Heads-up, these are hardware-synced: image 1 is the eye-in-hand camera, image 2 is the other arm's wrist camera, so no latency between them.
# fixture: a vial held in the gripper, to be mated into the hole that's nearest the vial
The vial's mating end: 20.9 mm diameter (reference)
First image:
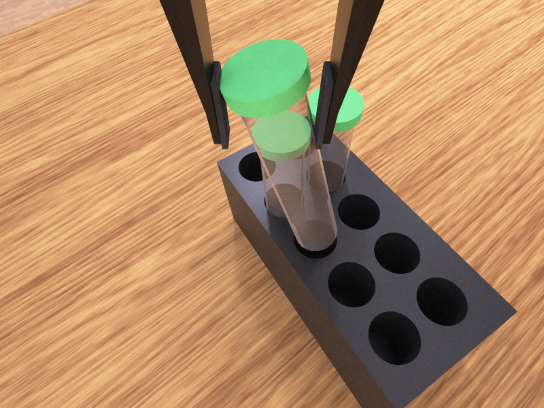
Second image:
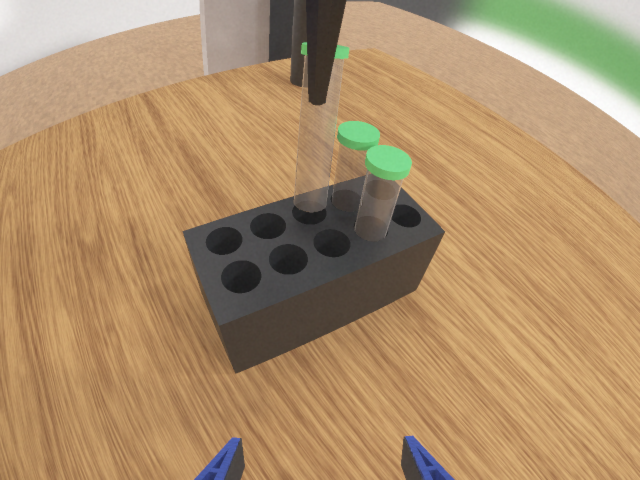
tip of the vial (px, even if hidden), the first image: (316,232)
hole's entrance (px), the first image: (315,238)
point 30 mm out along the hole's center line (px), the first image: (318,208)
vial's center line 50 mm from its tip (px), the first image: (297,174)
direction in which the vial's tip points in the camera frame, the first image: [0.25, 0.51, 0.82]
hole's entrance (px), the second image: (309,212)
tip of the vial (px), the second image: (309,204)
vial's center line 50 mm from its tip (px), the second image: (317,129)
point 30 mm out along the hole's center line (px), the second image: (312,175)
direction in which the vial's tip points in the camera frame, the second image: [-0.10, 0.80, 0.59]
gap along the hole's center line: 7.0 mm
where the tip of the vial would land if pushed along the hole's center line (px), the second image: (309,212)
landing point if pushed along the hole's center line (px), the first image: (315,238)
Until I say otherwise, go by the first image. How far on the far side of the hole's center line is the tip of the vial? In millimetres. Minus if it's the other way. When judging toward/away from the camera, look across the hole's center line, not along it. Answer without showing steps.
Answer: -0.1
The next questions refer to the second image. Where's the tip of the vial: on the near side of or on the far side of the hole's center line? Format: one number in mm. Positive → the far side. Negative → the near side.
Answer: -0.2
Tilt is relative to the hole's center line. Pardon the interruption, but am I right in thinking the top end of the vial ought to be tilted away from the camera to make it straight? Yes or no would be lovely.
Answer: No
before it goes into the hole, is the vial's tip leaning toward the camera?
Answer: yes
